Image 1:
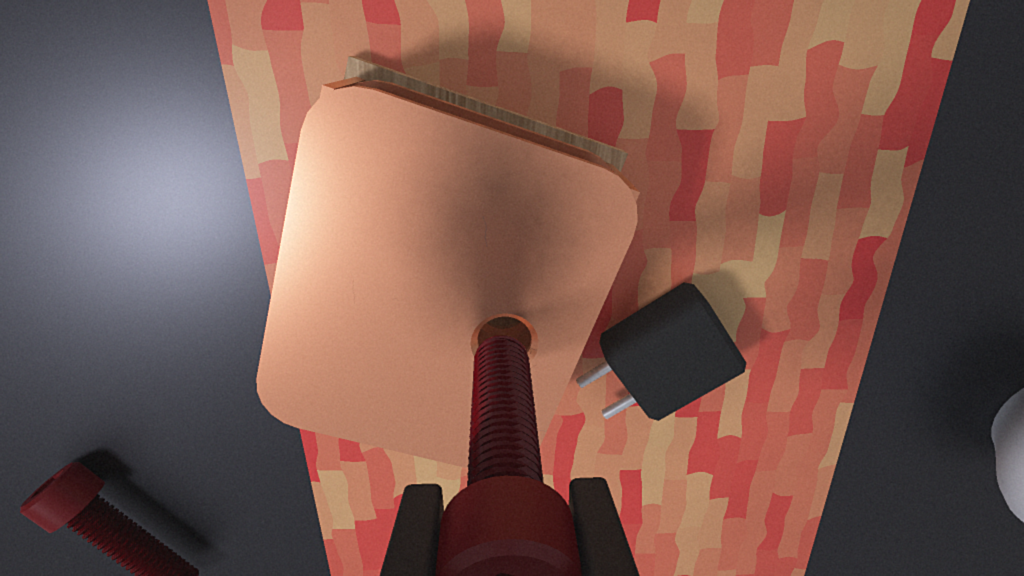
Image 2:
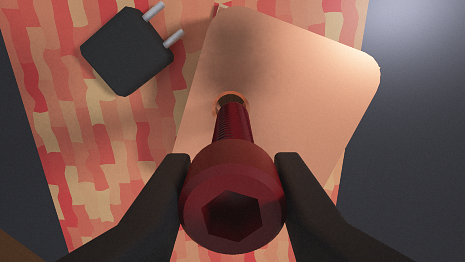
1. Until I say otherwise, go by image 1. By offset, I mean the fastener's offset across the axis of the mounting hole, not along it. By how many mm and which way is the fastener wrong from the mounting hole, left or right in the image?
1.1 mm left
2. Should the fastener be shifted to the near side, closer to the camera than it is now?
No
